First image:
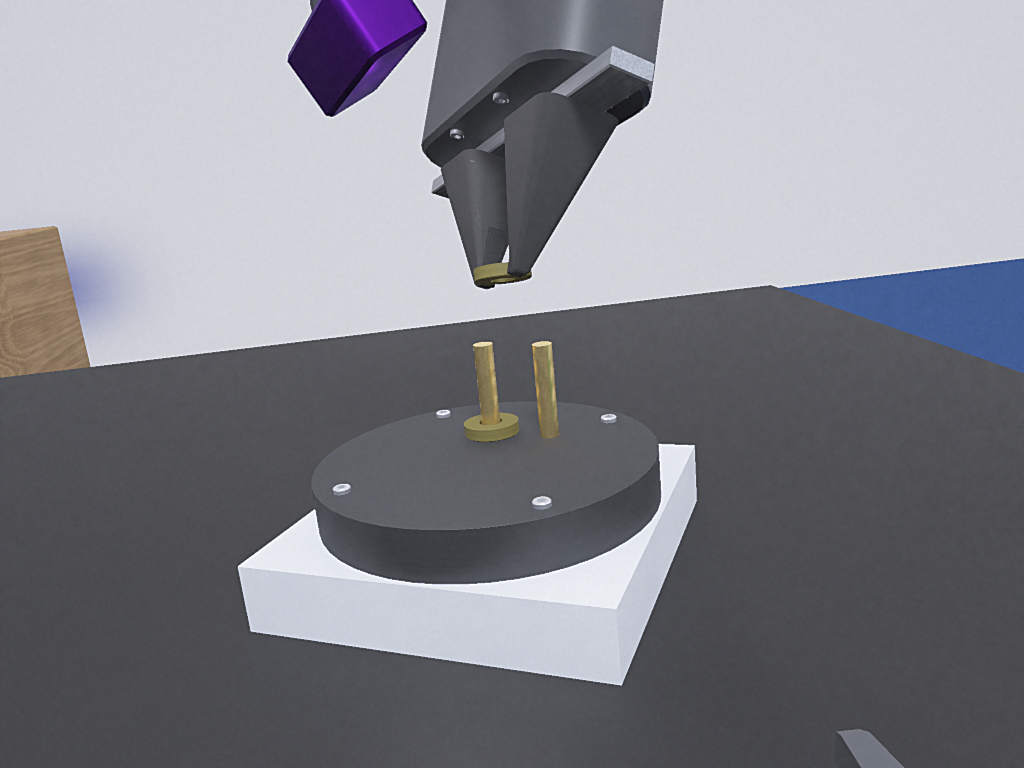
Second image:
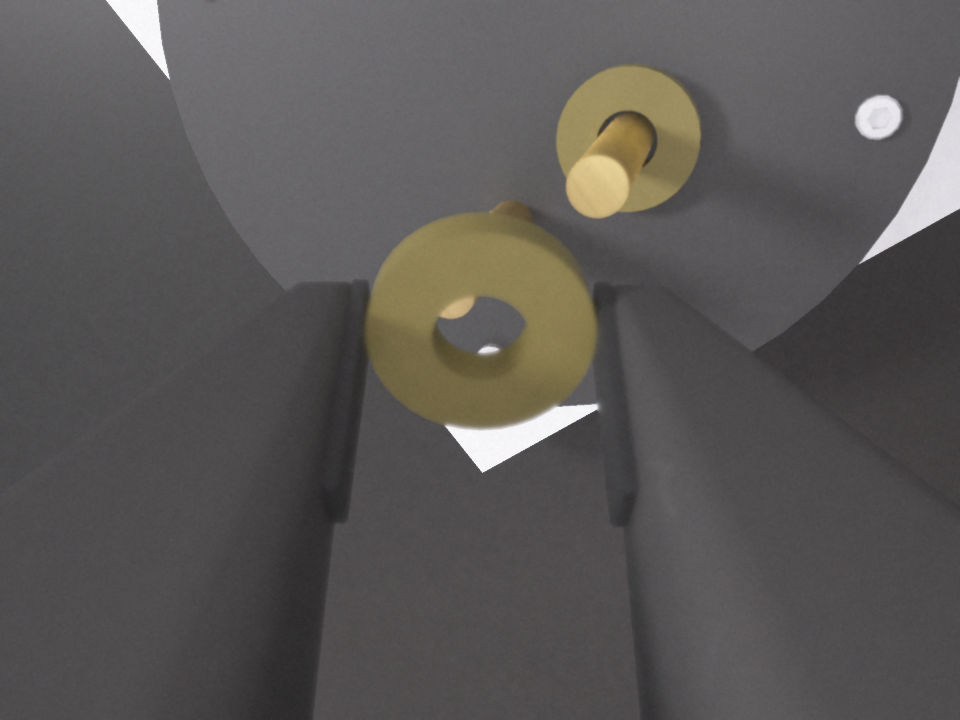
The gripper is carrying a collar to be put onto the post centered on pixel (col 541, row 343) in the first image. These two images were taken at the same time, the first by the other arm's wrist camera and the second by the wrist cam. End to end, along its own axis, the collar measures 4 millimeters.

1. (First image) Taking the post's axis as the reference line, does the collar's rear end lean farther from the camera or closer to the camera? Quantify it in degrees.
17.2 deg farther

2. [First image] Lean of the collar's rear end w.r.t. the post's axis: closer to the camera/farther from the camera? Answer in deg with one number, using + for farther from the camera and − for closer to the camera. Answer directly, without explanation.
17.2

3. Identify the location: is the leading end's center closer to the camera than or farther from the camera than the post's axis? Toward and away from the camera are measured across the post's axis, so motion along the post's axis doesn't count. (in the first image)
farther

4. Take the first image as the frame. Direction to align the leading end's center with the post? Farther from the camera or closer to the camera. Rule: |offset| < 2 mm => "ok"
closer

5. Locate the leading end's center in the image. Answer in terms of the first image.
(503, 280)

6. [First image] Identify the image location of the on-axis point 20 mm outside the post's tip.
(536, 283)

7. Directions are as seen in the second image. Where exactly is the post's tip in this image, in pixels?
(447, 292)

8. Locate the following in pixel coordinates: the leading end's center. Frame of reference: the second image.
(481, 313)

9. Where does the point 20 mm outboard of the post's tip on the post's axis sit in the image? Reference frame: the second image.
(382, 363)

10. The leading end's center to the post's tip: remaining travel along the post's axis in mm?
21.1 mm

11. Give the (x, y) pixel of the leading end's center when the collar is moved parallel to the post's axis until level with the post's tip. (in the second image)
(533, 244)

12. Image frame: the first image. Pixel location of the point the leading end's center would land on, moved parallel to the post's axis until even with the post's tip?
(509, 343)

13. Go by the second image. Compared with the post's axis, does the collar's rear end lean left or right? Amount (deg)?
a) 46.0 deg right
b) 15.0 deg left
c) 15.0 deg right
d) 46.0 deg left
c

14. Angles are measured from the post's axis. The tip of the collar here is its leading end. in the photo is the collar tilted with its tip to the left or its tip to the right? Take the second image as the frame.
left
